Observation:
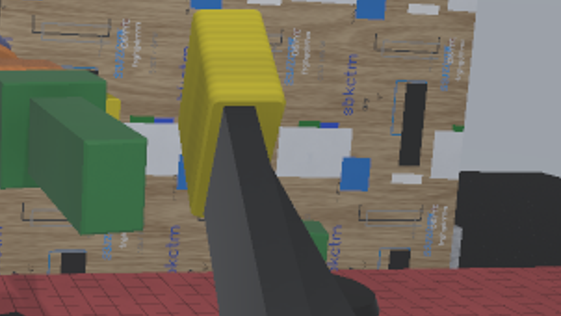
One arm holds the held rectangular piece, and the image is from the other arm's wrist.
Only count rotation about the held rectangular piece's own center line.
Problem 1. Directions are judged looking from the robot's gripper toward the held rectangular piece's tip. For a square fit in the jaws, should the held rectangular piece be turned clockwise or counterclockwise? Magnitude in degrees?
Counterclockwise, 3 deg
